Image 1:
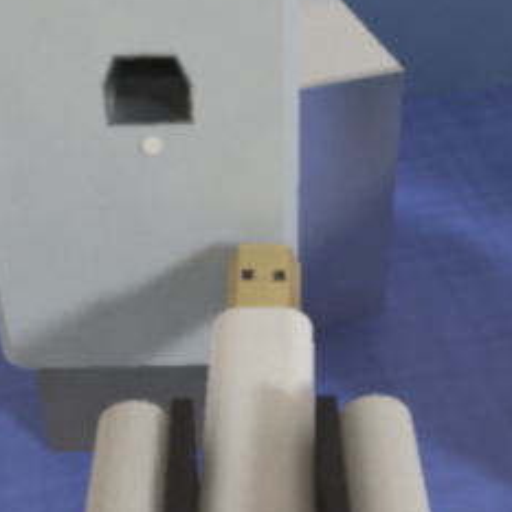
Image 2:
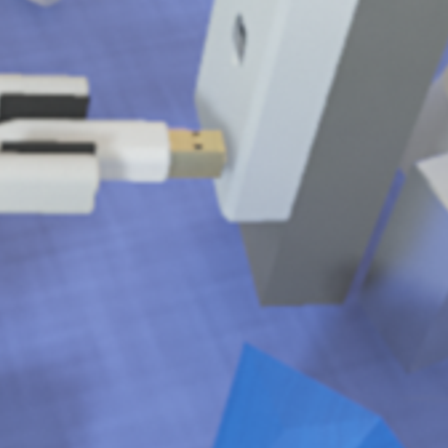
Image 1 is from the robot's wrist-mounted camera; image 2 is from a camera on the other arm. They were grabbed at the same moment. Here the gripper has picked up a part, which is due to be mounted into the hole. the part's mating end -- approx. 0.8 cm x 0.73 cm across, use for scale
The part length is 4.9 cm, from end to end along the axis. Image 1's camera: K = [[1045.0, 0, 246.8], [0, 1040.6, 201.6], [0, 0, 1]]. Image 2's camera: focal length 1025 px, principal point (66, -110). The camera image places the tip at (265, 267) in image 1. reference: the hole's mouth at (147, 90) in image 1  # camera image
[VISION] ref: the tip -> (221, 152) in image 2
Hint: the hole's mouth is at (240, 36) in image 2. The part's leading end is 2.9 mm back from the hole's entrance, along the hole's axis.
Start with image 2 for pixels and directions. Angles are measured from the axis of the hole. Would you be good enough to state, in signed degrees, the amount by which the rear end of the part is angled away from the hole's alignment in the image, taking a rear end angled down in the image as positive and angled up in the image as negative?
-2°

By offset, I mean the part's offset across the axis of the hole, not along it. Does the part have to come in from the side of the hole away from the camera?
Yes

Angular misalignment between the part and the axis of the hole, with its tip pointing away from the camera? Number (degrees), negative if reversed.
-2
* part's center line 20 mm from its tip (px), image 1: (261, 395)
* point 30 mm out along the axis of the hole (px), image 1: (123, 275)
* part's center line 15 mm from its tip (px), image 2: (151, 151)
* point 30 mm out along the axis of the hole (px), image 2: (98, 37)
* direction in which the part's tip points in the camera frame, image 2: [1.00, 0.03, 0.07]
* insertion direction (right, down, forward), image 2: [0.99, 0.01, 0.11]
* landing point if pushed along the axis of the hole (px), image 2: (234, 152)
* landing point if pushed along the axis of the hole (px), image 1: (264, 251)

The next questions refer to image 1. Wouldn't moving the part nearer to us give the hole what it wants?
Yes

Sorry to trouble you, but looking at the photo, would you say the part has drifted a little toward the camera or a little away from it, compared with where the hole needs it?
away
